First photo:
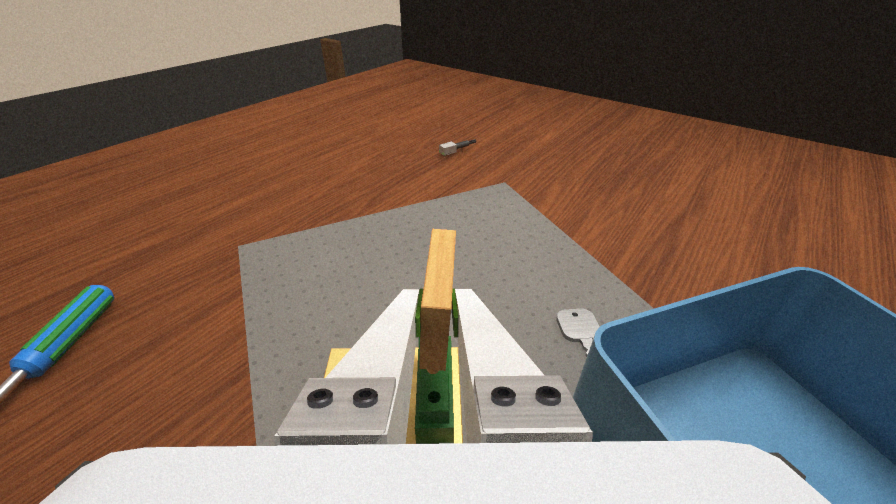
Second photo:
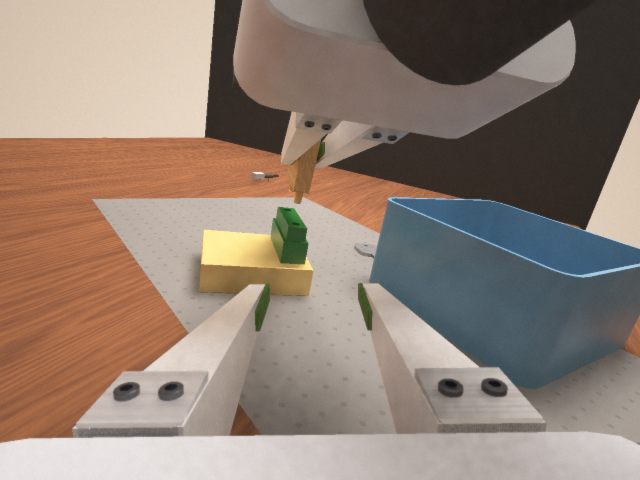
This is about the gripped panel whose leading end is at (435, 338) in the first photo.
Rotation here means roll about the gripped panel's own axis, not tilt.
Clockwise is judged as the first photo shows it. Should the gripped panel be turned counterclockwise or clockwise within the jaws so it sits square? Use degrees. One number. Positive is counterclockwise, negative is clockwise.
4
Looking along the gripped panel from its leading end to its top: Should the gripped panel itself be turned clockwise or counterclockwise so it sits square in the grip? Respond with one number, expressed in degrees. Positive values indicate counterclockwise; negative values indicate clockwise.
-4
